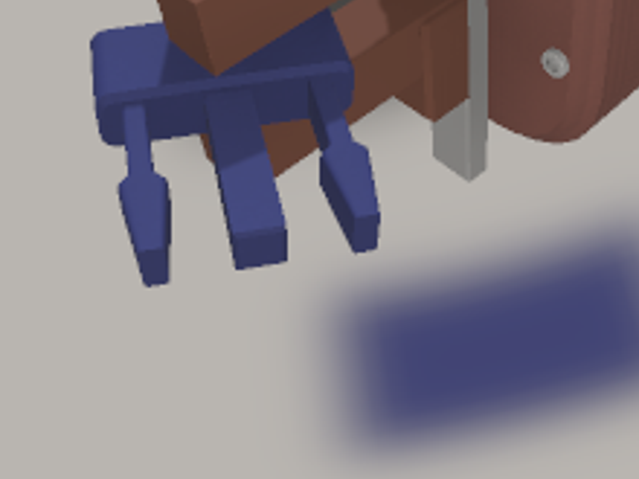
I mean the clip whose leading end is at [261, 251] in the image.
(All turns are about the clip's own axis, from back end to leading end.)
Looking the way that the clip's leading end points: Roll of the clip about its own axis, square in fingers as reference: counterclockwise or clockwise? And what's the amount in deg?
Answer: counterclockwise, 8°

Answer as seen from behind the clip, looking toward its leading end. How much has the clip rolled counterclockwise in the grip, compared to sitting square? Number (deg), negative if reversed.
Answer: 8

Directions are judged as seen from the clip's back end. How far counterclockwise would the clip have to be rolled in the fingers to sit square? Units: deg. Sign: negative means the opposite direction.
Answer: -8
